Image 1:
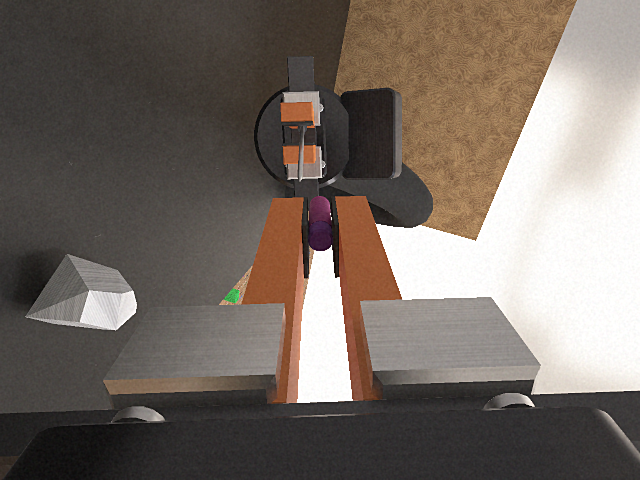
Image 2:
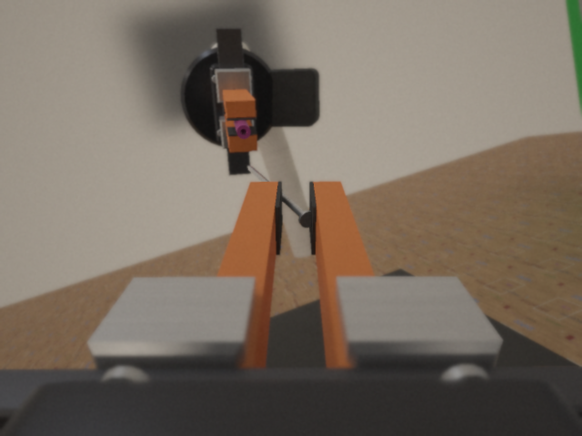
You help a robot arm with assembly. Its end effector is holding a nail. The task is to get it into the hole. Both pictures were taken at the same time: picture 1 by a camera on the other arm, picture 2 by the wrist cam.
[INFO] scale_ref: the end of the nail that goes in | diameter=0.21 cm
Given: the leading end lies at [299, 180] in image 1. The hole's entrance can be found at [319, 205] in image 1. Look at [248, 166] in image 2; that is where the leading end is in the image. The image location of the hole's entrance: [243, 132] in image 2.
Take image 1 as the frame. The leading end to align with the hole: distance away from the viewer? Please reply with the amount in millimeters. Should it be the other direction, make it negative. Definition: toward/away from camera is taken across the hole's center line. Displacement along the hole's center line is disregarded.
-1.6

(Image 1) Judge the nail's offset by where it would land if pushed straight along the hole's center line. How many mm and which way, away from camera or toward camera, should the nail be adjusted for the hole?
1.6 mm toward the camera.

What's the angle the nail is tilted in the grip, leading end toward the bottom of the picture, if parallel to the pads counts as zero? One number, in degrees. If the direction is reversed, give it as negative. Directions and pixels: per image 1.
+24

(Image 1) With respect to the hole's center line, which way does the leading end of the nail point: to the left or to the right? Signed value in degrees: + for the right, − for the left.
+1

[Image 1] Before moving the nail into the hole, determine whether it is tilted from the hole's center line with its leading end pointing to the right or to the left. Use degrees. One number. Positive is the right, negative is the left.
+1

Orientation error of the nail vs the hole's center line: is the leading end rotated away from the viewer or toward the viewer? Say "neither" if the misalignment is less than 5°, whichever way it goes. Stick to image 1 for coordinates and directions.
away

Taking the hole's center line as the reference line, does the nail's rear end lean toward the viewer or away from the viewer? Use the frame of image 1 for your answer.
toward

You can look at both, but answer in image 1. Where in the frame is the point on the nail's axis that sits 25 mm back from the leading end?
[301, 152]

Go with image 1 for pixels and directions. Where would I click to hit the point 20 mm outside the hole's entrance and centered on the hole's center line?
[319, 185]

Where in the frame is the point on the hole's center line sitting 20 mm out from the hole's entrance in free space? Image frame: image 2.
[247, 141]

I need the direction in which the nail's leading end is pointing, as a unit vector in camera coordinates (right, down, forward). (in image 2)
[-0.41, -0.37, 0.83]

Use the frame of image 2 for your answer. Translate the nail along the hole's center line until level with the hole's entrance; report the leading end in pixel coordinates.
[242, 147]

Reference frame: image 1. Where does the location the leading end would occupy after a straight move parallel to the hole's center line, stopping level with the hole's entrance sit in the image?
[296, 209]
